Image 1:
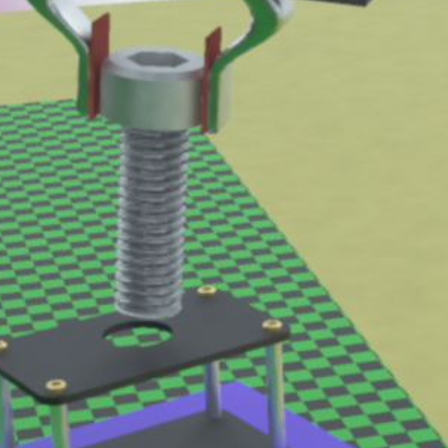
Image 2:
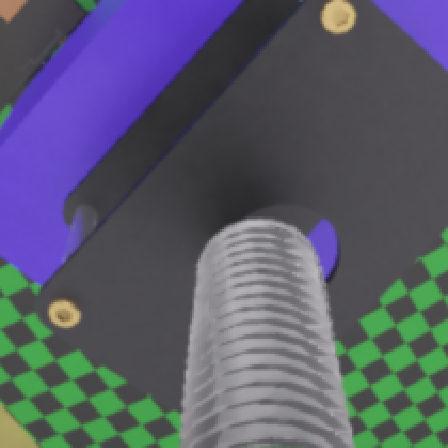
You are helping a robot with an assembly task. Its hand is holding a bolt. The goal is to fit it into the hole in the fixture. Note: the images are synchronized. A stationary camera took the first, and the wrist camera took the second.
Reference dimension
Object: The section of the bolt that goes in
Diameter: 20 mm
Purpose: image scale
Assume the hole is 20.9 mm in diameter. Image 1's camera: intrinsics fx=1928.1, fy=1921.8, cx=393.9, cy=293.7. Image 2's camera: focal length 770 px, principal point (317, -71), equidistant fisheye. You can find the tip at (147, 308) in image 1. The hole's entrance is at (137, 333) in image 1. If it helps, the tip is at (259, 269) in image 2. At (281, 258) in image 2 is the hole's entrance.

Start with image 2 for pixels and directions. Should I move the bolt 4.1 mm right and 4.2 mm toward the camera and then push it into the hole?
Not yet. That move goes the wrong way. Swing the bolt's back end 6° right, pivoting on its tip. Move the bolt 4.1 mm right and 4.2 mm away from the camera. Then push it straight in.
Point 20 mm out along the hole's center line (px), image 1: (132, 270)
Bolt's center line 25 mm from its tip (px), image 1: (151, 228)
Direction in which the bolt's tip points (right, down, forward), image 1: [-0.08, 0.93, 0.37]
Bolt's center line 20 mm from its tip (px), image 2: (262, 338)
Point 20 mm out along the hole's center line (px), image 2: (300, 318)
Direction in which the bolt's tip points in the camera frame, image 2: [-0.08, -0.08, 0.99]
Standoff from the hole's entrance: 9.5 mm
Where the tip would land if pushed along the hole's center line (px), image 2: (253, 243)
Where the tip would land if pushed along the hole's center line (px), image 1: (149, 338)
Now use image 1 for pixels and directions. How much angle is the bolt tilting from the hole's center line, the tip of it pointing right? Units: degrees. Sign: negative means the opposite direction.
-6
